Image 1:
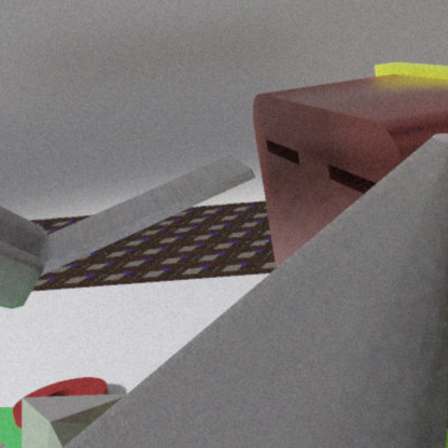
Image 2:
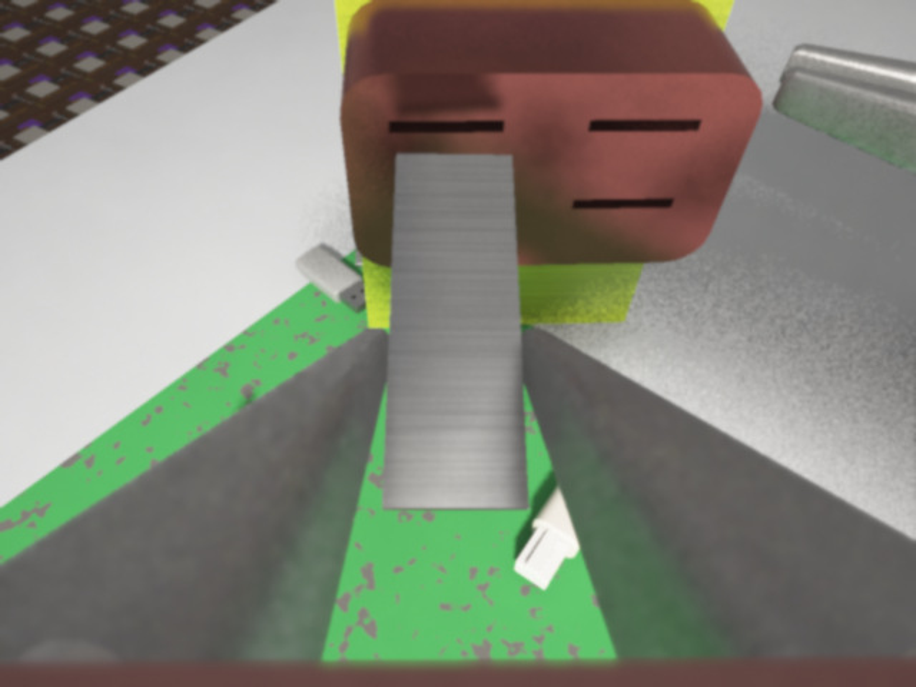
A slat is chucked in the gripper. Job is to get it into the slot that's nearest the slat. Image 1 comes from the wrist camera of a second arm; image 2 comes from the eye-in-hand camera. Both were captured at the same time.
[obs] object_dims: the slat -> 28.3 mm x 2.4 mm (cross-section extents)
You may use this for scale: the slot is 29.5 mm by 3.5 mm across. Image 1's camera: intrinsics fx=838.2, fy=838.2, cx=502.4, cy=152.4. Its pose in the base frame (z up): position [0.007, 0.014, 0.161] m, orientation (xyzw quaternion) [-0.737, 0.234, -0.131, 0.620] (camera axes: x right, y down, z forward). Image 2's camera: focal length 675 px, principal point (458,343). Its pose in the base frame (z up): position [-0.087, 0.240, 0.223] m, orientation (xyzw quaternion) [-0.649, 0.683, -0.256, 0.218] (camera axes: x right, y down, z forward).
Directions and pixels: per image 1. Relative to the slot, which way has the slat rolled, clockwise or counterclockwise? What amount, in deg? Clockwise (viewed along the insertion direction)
1° counterclockwise
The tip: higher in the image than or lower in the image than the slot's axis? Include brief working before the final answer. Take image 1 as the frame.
Tip at (242,165), slot at (282,151)
Gap along the axis ≈ 10.9 mm
Pushed straight in, it lands at (284,157)
Its miss has a component of 6.1 px down in the image
Scale that way ≈ 3.84 px/mm
Offset = 6.1 / 3.84 = 1.6 mm
Answer: lower
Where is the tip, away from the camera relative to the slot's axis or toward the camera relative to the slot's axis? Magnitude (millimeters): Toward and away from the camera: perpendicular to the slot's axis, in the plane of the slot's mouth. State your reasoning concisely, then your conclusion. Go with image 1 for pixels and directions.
Image 1: tip at (242,165), slot at (282,151)
Image 2: tip at (454,157), slot at (446,126)
Let g be the gap along the axis, d the offset away from image 1's camera, and s the offset downward in image 1
s ≈ 1.6 mm
In image 1 it looks 10.3 mm out along the axis: 0.97 g + 0.25 d = 10.3
In image 2 it looks 1.2 mm across the axis (right is positive): -1.0 d + 0.07 s = 1.2
Solving: g = 10.9 mm, d = -1.1 mm
Answer: 1.1 mm toward
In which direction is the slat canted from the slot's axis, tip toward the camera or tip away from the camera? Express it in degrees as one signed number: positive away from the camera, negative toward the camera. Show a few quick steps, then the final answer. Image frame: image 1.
If it were straight, the slat would be seen about 78° from end-on
It's seen about 84° from end-on
Its back end leans 84 - 78 = 6° away from the camera, so its tip points toward the camera
Answer: -6
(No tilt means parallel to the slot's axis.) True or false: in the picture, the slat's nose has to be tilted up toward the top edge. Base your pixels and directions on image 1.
False
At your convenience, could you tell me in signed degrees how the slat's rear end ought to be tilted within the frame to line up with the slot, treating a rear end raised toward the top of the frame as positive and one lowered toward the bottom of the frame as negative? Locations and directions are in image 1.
+14°
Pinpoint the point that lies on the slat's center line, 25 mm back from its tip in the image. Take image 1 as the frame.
(145,208)
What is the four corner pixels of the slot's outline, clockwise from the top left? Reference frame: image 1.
(266,139), (298,151), (300,165), (268,151)
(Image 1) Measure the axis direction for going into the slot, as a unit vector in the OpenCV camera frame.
[0.86, -0.18, 0.48]
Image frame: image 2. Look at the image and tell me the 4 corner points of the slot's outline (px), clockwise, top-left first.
(388,121), (504,120), (503,132), (388,133)
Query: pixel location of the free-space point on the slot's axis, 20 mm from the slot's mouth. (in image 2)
(451,175)
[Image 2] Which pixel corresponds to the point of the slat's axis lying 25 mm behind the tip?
(454,243)
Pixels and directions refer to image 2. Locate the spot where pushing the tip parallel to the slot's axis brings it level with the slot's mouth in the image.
(451,131)
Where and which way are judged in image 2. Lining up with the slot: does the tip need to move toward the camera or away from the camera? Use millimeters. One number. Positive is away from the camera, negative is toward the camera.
-1.5
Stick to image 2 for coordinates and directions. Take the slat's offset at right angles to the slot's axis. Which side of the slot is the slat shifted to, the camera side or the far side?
The far side, 1.5 mm.
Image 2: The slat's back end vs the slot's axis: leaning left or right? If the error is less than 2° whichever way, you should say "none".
left
